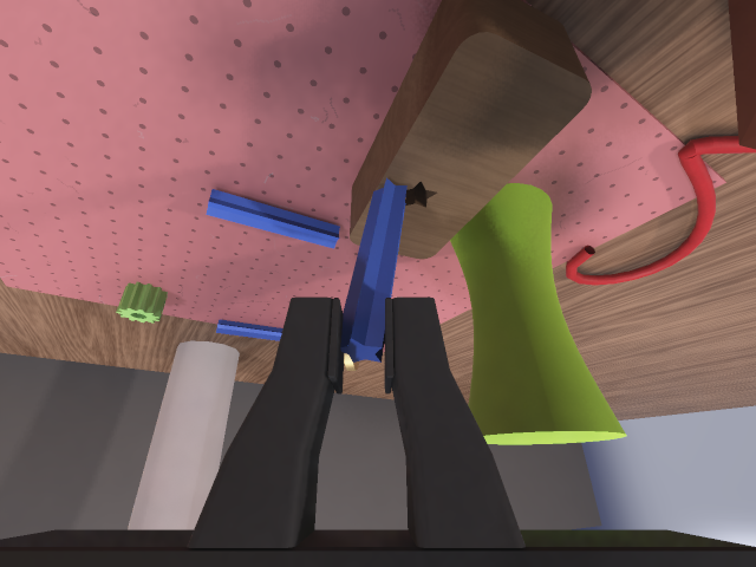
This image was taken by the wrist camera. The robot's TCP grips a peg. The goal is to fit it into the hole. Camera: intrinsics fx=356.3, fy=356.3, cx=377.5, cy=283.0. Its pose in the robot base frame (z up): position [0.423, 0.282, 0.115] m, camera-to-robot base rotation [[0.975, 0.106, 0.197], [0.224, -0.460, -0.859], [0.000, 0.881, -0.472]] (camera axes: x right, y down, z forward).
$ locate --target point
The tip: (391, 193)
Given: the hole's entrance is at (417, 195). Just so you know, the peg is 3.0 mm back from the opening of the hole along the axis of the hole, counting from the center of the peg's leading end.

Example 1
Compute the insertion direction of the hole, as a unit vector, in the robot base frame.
[0.00, 0.00, -1.00]
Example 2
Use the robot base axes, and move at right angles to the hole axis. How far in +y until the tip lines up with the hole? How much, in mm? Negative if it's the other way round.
-2.5
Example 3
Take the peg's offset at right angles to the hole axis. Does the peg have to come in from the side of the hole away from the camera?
No
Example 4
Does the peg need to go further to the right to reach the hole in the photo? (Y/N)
Y
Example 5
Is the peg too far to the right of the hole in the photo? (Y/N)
N
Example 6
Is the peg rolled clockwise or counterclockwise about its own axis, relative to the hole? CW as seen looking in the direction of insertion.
counterclockwise
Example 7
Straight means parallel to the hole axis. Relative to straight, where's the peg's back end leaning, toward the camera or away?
It's leaning toward the camera.
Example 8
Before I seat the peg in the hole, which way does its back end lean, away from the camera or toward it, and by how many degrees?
Toward the camera, by 12 degrees.
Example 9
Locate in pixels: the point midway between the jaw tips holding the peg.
(363, 312)
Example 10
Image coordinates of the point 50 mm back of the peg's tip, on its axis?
(367, 314)
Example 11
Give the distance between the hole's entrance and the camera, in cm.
13.0 cm
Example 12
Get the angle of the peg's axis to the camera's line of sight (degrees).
37 degrees
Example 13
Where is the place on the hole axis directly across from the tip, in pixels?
(417, 202)
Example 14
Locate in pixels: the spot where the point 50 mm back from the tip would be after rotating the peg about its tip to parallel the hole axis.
(395, 333)
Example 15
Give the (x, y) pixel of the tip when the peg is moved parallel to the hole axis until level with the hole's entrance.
(391, 186)
